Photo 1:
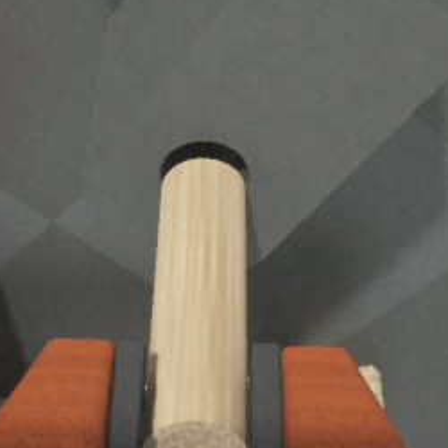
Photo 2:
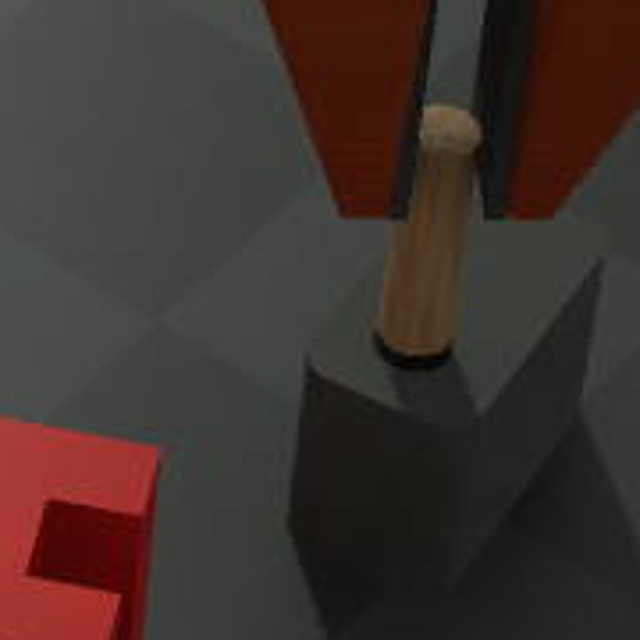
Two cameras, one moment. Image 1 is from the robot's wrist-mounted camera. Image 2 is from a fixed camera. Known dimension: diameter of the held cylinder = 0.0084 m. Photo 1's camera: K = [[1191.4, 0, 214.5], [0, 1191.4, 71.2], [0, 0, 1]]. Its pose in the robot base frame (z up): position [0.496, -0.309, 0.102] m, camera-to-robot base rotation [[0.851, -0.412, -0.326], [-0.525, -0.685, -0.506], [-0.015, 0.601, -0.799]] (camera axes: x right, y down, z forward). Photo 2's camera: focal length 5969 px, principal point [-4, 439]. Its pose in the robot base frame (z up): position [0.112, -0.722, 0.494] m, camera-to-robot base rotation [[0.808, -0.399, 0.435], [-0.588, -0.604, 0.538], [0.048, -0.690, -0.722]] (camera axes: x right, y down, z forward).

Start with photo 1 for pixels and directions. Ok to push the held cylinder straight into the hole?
Yes. It's lined up and straight, so slide it straight in.
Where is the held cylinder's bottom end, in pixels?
[203, 190]
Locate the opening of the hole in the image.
[204, 176]
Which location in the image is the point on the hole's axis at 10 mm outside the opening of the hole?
[202, 247]
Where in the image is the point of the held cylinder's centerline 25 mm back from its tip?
[196, 392]
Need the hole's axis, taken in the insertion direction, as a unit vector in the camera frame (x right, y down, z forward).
[0.02, -0.60, 0.80]
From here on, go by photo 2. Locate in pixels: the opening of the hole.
[414, 342]
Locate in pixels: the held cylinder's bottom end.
[415, 330]
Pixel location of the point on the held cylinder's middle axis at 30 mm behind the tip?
[442, 138]
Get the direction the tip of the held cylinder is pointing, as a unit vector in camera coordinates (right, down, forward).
[-0.05, 0.69, 0.72]
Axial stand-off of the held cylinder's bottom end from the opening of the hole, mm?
2.1 mm
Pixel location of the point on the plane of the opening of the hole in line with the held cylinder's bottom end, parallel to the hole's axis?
[413, 342]
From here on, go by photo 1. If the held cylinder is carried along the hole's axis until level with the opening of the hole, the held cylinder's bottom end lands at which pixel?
[204, 176]
